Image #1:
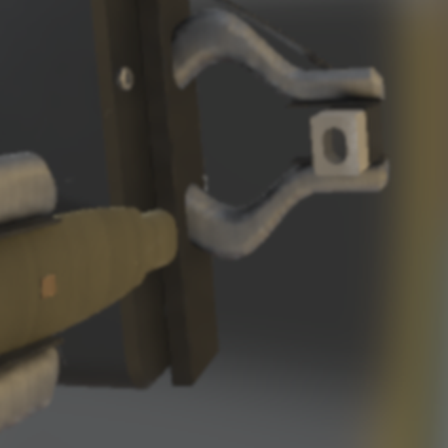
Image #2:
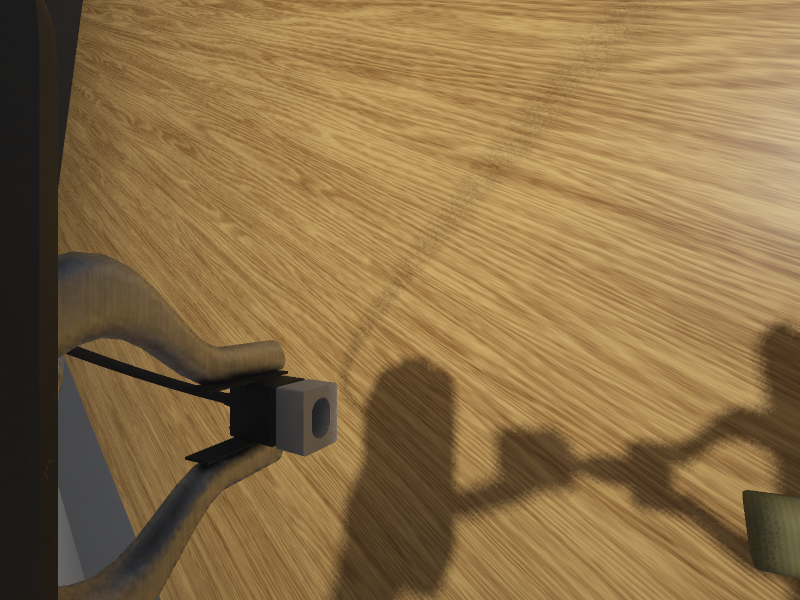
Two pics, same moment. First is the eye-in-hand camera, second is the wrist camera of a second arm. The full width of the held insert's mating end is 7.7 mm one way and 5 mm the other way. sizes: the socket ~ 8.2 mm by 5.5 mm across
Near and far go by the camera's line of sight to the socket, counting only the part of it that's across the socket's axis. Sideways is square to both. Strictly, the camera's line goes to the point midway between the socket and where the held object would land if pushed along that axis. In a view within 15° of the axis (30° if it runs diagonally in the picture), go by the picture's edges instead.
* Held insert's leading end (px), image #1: [162, 236]
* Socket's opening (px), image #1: [334, 145]
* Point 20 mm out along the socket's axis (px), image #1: [304, 166]
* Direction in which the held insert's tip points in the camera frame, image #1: [0.41, -0.01, 0.91]
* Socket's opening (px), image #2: [321, 417]
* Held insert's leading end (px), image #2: [748, 528]
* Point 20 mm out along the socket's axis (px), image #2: [405, 435]
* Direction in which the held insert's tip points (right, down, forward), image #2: [-0.81, 0.10, 0.57]
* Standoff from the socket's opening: 65.4 mm
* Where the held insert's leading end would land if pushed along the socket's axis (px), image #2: [299, 426]
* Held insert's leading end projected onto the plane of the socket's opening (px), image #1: [308, 146]

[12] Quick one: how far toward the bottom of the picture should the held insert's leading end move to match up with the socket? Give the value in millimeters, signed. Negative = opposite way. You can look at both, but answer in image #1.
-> -0.6

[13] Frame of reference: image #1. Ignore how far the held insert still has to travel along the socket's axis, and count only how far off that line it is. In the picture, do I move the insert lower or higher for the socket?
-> Move it higher in the picture.

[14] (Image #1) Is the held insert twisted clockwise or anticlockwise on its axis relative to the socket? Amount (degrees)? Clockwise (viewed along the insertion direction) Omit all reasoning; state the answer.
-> Clockwise, 1°

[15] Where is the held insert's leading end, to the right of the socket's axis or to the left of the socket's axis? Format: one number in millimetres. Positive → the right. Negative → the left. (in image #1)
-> -5.9

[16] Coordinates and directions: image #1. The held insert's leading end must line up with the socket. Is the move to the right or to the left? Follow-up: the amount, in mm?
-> Right, 5.9 mm

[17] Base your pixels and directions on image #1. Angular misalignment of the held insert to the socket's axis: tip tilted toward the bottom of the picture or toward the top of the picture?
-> Down

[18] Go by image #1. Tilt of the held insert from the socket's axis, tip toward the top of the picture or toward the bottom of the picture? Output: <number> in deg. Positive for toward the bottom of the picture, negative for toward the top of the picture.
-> 5

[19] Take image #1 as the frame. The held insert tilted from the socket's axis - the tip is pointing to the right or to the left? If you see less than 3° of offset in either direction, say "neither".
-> Right

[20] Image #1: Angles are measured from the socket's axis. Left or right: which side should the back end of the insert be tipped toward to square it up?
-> Right

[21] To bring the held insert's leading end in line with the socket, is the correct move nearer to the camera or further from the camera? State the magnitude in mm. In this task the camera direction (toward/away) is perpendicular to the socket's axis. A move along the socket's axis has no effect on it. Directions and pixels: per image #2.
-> Further, 5.4 mm

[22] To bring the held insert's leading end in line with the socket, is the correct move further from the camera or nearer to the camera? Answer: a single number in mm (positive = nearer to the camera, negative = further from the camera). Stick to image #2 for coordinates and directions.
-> -5.4
